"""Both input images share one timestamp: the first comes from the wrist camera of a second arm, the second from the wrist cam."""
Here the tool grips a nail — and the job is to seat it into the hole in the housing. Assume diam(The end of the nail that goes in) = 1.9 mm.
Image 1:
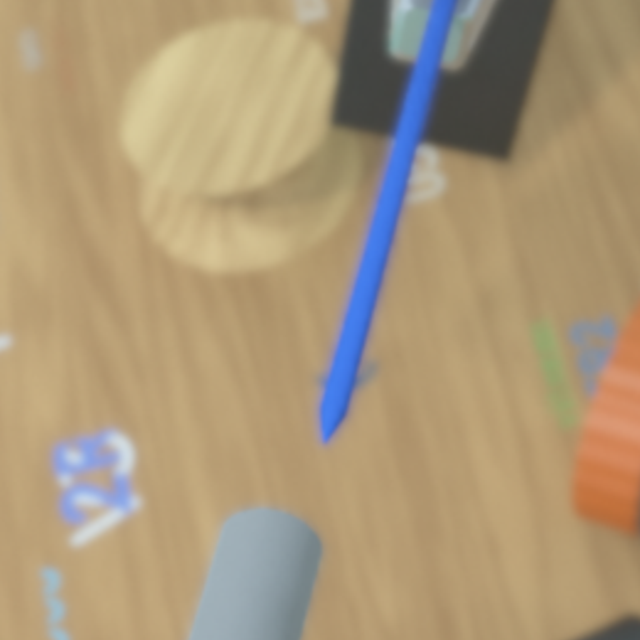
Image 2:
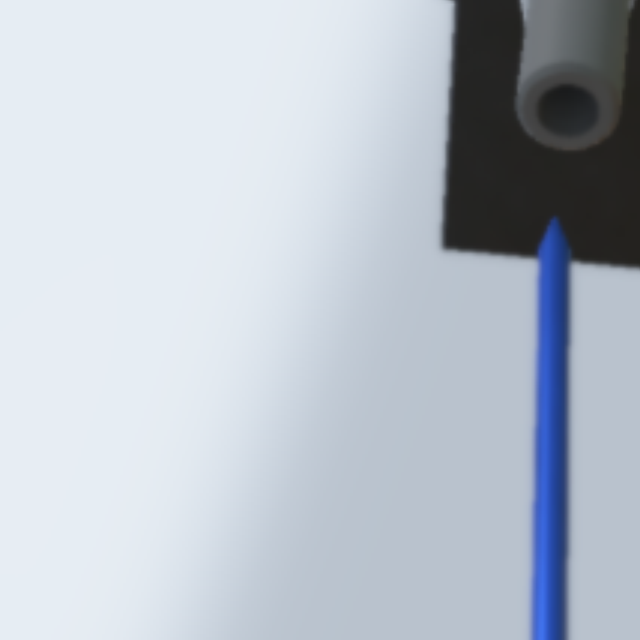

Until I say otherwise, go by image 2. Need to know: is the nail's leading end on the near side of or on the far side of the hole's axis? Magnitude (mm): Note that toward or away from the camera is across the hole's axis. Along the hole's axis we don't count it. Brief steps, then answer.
Image 2: tip at (555, 219), hole at (567, 111)
Image 1: tip at (324, 444), hole at (273, 537)
Let g be the gap along the axis, d the offset away from image 2's camera, and s the offset to the right in image 2
s ≈ -0.1 mm
In image 2 it looks 6.0 mm out along the axis: 0.61 g + 0.79 d = 6.0
In image 1 it looks 1.5 mm across the axis (right is positive): 0.99 d + 0.13 s = 1.5
Solving: g = 7.9 mm, d = 1.5 mm
So: 1.5 mm to the far side

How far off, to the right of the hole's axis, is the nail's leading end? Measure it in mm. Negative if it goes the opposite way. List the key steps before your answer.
Tip at (555, 219), hole at (567, 111)
Gap along the axis ≈ 7.8 mm
Pushed straight in, it lands at (564, 132)
Its miss has a component of 1.3 px left
Scale that way ≈ 16.73 px/mm
Offset = 1.3 / 16.73 = 0.1 mm
So: -0.1

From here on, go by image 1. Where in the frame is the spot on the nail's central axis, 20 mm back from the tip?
(379, 240)

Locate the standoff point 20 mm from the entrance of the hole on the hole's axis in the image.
(337, 303)

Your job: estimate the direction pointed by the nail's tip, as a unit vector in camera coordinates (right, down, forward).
[-0.26, 0.77, -0.58]

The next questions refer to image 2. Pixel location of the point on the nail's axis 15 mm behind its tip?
(552, 407)

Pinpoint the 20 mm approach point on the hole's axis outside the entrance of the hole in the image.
(542, 348)

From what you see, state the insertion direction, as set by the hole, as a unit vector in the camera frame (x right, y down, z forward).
[0.10, -0.82, 0.56]

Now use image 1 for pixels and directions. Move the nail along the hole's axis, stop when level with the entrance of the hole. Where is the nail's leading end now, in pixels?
(298, 541)
